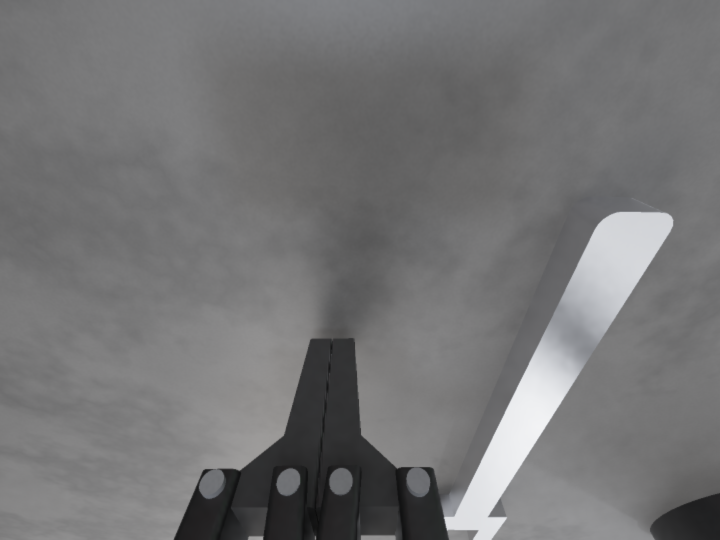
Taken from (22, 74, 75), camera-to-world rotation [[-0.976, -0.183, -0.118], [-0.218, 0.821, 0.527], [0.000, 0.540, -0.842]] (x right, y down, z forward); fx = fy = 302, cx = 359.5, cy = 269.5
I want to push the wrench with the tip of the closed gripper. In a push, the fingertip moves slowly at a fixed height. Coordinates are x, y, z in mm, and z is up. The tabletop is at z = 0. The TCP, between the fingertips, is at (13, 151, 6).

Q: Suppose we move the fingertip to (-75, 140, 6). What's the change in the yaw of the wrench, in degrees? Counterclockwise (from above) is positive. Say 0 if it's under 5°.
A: -17

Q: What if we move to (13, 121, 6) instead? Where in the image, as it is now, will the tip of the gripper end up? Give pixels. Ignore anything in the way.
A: (352, 280)

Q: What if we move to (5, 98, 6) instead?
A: (408, 210)
